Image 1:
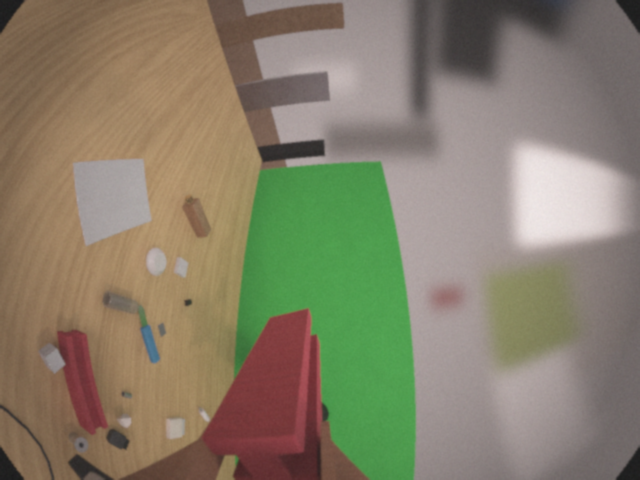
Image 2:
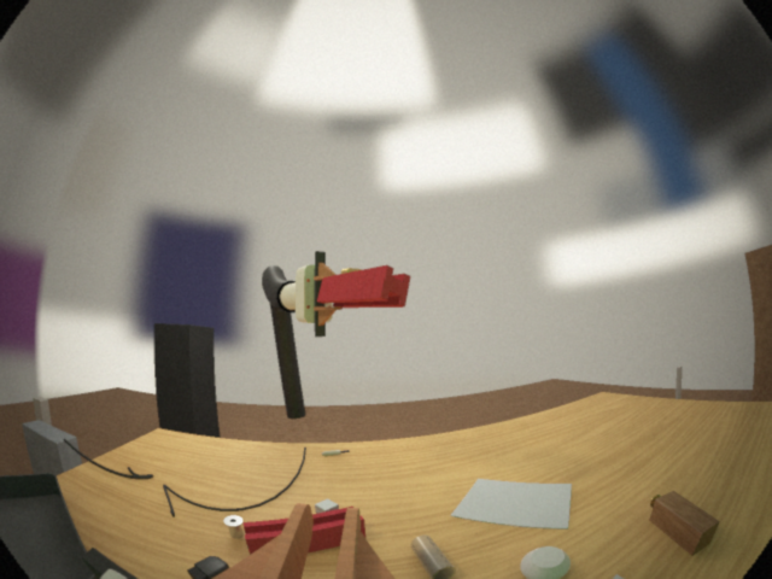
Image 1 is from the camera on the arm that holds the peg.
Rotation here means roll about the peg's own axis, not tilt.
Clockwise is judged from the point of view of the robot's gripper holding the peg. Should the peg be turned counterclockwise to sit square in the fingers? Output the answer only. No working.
no
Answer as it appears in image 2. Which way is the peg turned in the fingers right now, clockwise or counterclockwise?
clockwise
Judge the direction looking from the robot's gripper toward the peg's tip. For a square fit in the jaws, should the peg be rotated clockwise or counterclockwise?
clockwise
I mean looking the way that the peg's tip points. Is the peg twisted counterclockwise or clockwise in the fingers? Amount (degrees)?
counterclockwise, 15.4°
